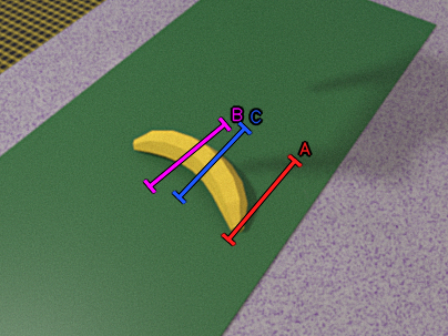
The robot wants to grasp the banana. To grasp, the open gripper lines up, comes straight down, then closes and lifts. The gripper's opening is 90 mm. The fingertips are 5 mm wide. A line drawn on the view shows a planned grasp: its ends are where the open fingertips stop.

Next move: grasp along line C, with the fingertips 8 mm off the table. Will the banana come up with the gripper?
Yes
